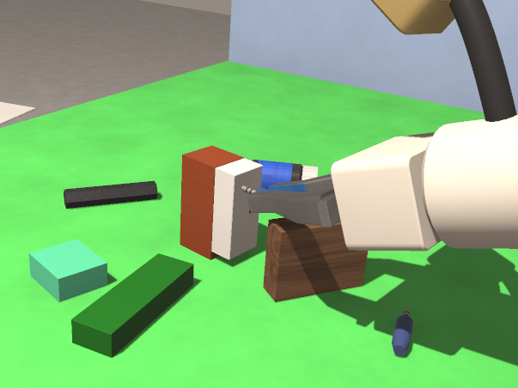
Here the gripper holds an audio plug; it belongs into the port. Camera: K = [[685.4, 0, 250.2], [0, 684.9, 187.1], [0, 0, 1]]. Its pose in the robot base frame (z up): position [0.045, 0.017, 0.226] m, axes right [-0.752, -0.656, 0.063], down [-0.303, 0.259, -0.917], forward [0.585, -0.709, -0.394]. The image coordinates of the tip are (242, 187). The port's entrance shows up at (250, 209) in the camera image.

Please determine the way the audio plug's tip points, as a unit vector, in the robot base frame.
[1.00, -0.02, -0.01]

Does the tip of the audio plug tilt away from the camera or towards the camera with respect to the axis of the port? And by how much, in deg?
Can't tell exactly from this view: probably between 8° towards and 23° away. I'd look again from closer, or from another side.

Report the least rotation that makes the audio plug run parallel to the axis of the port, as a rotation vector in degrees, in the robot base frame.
[0, 0, 1]

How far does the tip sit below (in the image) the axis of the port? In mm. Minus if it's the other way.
-11.0

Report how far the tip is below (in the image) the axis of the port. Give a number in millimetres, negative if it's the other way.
-11.0

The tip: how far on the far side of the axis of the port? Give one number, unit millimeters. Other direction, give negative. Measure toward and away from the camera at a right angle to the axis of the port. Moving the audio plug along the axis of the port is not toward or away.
-18.1
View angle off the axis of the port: 55°
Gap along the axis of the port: 0.2 mm
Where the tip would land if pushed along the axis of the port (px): (242, 187)
